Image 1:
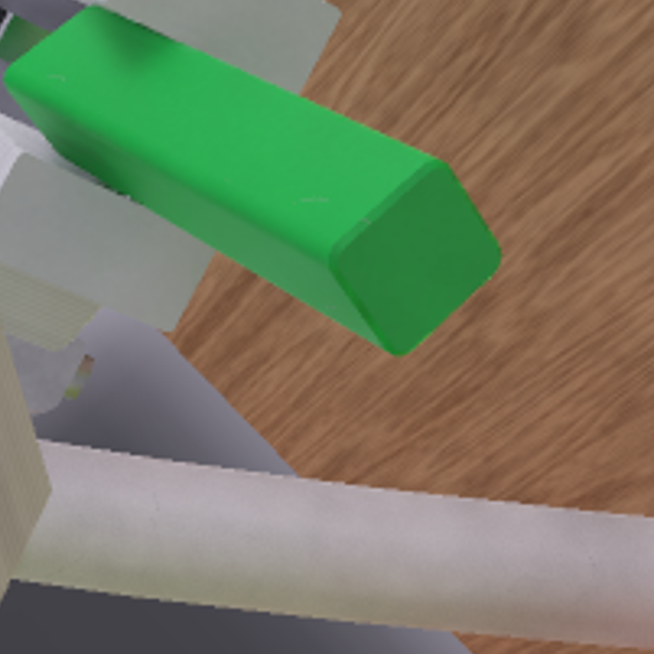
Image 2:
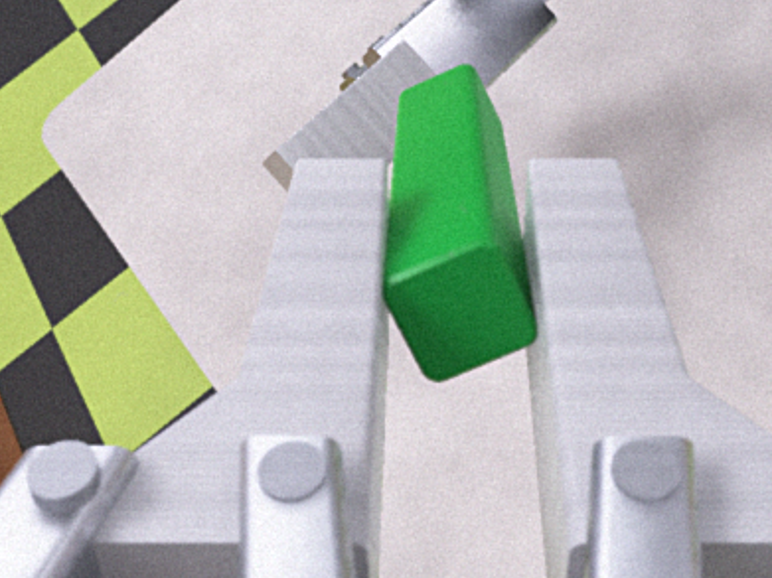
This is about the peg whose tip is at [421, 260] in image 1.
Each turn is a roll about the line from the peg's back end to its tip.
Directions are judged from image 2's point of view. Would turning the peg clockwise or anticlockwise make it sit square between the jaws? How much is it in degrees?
Clockwise, 25°
